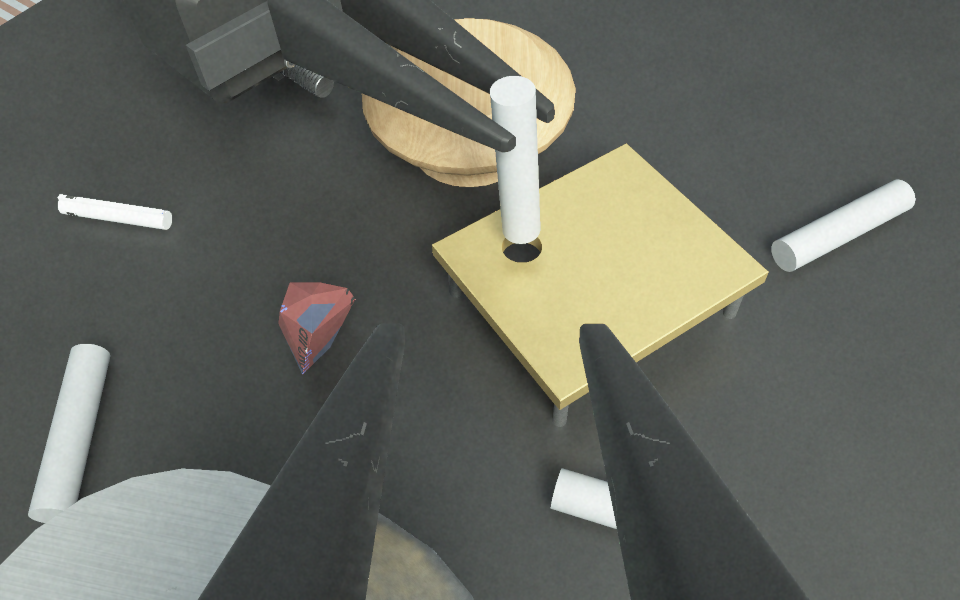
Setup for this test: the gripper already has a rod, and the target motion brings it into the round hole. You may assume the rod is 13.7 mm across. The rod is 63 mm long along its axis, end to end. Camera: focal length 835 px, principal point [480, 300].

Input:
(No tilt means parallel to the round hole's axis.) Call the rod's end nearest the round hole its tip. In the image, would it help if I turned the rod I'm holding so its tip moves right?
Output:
No

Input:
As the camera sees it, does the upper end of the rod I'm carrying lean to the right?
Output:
No
